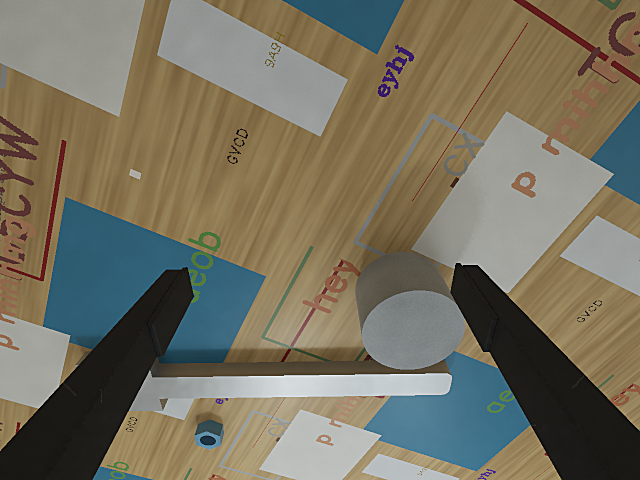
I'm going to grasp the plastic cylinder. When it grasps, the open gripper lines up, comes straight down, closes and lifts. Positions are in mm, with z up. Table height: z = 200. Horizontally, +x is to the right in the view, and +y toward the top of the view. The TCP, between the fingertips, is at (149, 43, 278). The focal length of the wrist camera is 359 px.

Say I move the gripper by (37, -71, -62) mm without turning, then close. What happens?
It's held firmly, and lifts cleanly.
